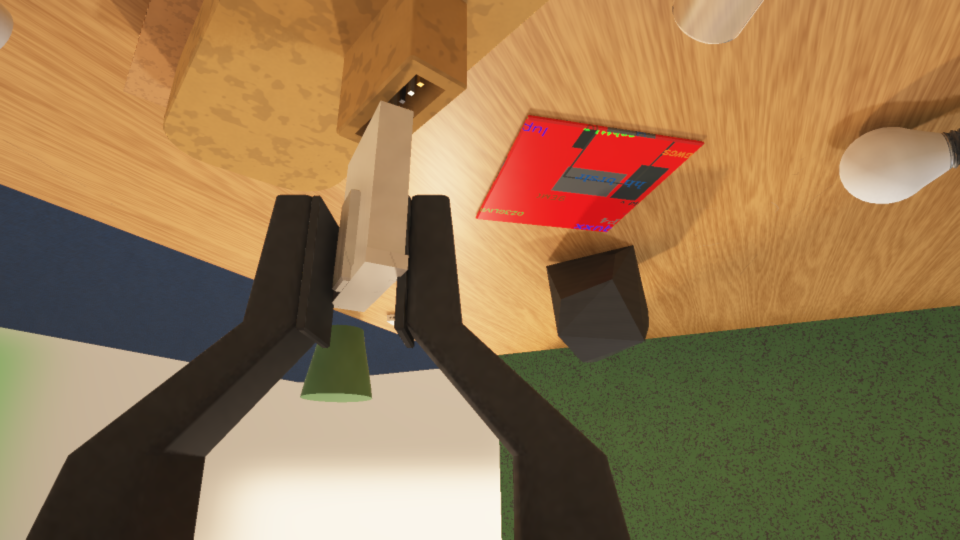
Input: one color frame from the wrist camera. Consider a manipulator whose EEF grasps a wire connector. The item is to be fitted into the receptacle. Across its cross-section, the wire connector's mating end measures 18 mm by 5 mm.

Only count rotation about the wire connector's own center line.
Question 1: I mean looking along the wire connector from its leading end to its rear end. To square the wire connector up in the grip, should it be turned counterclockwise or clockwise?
clockwise

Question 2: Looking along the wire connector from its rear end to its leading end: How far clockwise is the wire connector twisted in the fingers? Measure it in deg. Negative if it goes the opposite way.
28
